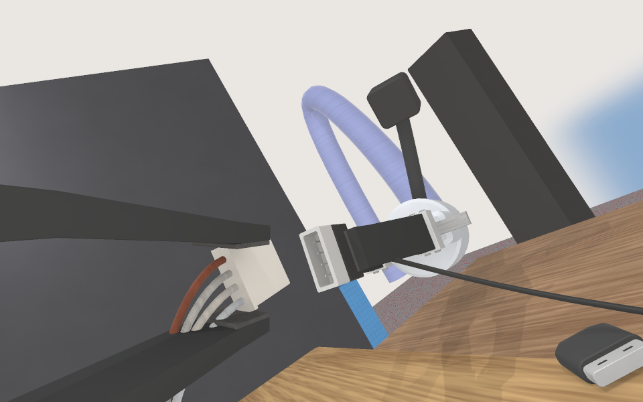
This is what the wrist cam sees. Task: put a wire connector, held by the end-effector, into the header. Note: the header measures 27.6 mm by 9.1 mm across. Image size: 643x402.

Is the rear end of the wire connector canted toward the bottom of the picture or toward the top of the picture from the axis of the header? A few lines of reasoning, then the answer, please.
Leading end at (271, 259)
20 mm back along its center line: (245, 273)
If it were straight, that would be at (241, 264)
The difference has a component of 9.1 px toward the bottom of the picture
At about 2.42 px/mm, that's 9.1 / 2.42 = 3.8 mm
Its rear end leans asin(3.8 / 20) = 11° that way, so its leading end points toward the top of the picture
Answer: down

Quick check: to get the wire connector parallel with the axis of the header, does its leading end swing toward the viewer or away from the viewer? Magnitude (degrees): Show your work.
Leading end at (271, 259)
20 mm back along its center line: (245, 273)
If it were straight, that would be at (241, 264)
The difference has a component of 0.9 px toward the viewer
At about 1.8 px/mm, that's 0.9 / 1.8 = 0.5 mm
Its rear end leans asin(0.5 / 20) = 1° that way, so its leading end points away from the viewer
Answer: 1 degree toward

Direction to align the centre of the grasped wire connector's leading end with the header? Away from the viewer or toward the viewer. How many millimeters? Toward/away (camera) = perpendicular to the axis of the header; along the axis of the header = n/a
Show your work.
Leading end at (271, 259), header at (318, 259)
Gap along the axis ≈ 27.2 mm
Pushed straight in, it lands at (304, 252)
Its miss has a component of 12.3 px away from the viewer
Scale that way ≈ 1.64 px/mm
Offset = 12.3 / 1.64 = 7.5 mm
Answer: 7.5 mm toward

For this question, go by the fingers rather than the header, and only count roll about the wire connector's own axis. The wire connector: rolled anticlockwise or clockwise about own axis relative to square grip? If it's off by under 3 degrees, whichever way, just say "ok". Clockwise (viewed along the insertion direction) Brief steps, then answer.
Across its leading end, its midline runs from (259, 232) to (283, 285)
Square in the fingers, that would run from (269, 230) to (274, 287)
So it's rolled about 23° anticlockwise
Answer: anticlockwise

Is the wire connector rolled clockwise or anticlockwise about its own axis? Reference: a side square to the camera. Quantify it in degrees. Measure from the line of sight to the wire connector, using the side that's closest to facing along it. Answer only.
4 degrees clockwise

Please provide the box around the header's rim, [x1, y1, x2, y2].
[302, 230, 334, 288]

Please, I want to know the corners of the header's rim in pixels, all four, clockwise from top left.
(302, 236), (316, 230), (334, 283), (319, 288)

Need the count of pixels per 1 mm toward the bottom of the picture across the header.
2.0

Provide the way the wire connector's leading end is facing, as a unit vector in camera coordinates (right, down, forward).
[0.45, -0.17, 0.88]

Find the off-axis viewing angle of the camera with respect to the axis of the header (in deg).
32
